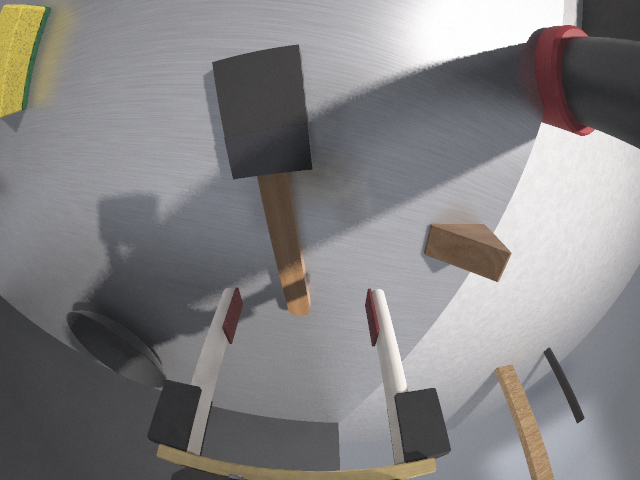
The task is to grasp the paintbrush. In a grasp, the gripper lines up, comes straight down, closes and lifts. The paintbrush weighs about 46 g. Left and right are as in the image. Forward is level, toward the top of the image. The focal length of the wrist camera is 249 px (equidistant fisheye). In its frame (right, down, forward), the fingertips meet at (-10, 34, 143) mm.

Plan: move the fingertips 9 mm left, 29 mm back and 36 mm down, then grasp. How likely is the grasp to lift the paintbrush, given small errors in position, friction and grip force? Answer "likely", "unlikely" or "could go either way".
could go either way
